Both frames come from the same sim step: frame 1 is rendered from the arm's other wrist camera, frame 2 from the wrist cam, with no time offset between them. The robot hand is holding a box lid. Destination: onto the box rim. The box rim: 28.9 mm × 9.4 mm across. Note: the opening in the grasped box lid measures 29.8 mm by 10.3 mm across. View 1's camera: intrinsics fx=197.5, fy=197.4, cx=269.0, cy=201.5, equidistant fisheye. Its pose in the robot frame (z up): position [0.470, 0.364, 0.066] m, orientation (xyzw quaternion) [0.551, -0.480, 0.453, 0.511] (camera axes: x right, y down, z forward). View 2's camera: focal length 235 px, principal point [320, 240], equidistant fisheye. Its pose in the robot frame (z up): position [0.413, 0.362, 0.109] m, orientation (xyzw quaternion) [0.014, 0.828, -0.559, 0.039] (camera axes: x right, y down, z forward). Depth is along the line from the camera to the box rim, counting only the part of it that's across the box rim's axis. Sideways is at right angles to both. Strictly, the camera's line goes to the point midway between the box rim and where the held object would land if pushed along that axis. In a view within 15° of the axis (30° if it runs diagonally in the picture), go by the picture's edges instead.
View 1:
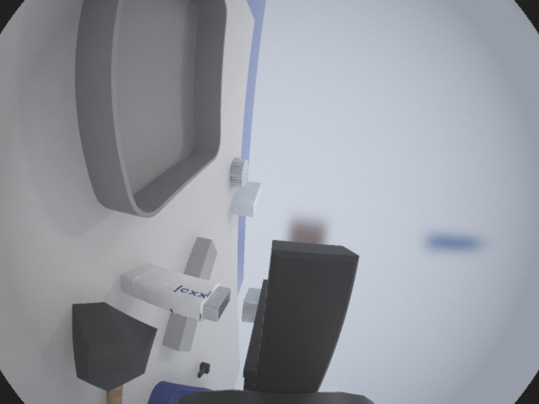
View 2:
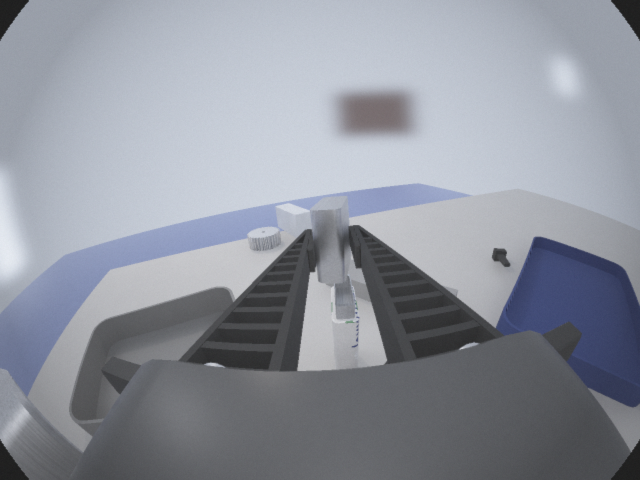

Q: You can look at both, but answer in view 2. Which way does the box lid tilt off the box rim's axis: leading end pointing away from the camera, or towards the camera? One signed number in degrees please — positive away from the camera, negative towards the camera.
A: -3
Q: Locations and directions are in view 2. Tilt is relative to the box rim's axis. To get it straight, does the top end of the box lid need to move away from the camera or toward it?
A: Toward
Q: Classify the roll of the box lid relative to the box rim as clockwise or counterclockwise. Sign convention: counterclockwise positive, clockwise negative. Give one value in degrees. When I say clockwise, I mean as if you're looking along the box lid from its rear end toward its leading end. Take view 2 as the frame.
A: -11
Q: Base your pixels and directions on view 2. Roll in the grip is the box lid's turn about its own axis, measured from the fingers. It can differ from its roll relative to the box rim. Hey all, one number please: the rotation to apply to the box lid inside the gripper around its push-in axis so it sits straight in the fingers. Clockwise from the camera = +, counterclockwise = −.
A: -11°
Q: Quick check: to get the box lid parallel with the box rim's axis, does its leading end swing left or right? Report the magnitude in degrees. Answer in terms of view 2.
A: Left, 1°
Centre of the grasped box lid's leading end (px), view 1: [245, 302]
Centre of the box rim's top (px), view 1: [224, 304]
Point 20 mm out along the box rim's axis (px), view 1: [258, 310]
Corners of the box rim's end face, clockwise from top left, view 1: [231, 287], [230, 300], [217, 323], [217, 309]
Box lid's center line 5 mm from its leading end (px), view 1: [254, 303]
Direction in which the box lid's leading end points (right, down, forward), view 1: [-0.99, -0.11, 0.02]
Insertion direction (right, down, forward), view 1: [-0.99, -0.13, 0.07]
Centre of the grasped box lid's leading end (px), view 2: [336, 267]
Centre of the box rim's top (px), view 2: [343, 288]
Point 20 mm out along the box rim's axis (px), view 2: [341, 253]
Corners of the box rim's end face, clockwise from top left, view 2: [333, 275], [349, 273], [355, 305], [335, 306]
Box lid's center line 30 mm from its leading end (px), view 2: [331, 207]
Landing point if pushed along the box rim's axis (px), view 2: [337, 287]
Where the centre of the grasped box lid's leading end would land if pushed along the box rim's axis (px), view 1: [225, 298]
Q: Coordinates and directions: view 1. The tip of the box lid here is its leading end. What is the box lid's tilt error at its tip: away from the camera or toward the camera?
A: The tip is off by 2° toward the camera.
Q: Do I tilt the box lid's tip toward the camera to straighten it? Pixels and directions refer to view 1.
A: No.
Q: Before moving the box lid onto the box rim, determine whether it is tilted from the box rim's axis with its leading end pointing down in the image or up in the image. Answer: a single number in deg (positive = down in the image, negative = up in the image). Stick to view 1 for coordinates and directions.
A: 2
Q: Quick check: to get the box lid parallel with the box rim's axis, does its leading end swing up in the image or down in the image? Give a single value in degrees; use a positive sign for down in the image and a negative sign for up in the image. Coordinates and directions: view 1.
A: -2
